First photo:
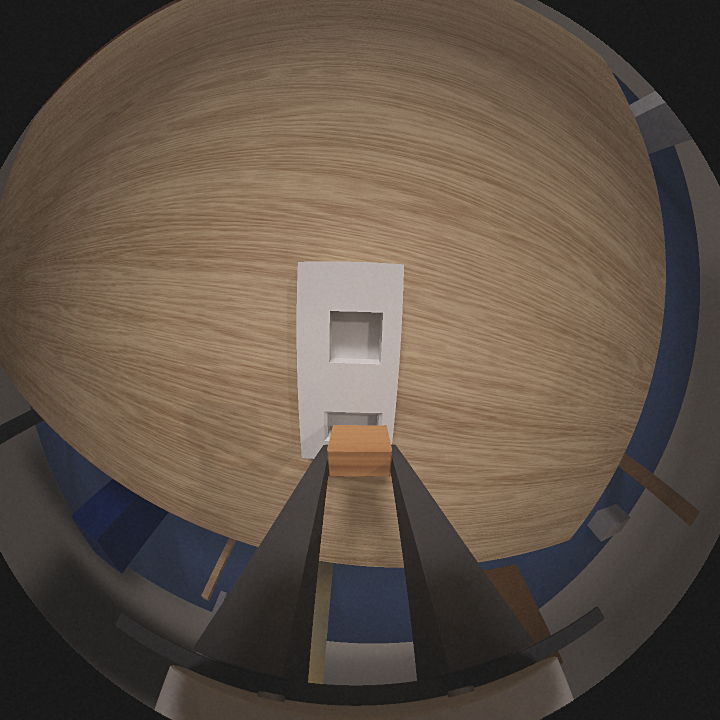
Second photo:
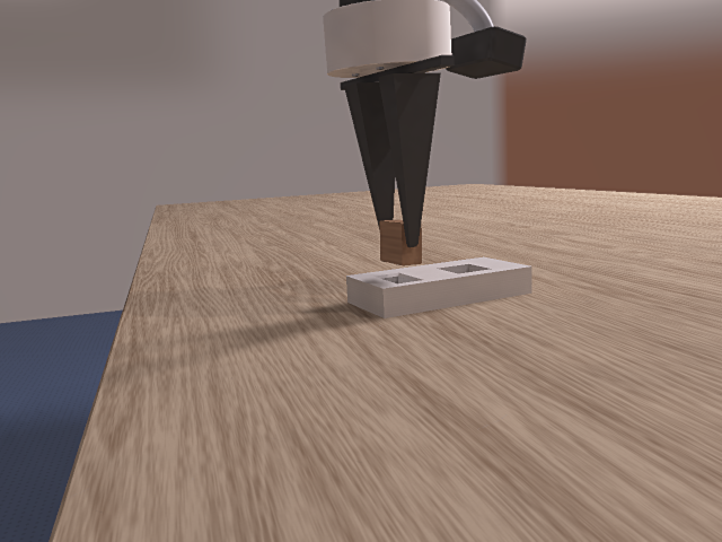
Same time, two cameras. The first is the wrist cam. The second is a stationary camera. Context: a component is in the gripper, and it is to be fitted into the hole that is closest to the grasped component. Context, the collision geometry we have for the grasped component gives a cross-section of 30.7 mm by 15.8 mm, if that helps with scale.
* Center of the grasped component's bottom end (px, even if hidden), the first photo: x=359, y=436
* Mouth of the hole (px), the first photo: x=352, y=427
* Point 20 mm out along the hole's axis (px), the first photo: x=352, y=444
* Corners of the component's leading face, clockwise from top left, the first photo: x=334, y=425, x=385, y=425, x=384, y=447, x=335, y=447
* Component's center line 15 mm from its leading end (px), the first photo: x=359, y=449
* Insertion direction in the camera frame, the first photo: [0.01, -0.22, 0.98]
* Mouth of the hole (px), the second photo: x=398, y=278
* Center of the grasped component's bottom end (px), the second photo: x=400, y=262
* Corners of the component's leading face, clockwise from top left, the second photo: x=381, y=261, x=399, y=259, x=420, y=264, x=402, y=265
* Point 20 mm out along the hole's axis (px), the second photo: x=397, y=250
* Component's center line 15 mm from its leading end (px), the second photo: x=400, y=241
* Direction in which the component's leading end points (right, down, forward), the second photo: [0.02, 0.99, 0.15]
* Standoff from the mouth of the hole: 11.7 mm
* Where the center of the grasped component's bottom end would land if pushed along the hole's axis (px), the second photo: x=401, y=278
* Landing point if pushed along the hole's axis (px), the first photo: x=359, y=427
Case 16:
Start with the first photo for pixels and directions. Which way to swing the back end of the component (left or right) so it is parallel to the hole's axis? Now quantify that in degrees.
0.8° right
